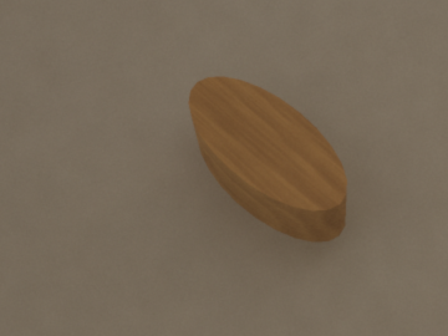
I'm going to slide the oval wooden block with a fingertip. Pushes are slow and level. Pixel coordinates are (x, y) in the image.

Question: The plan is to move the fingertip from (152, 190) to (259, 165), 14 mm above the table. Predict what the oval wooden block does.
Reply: It slides along with almost no turn.
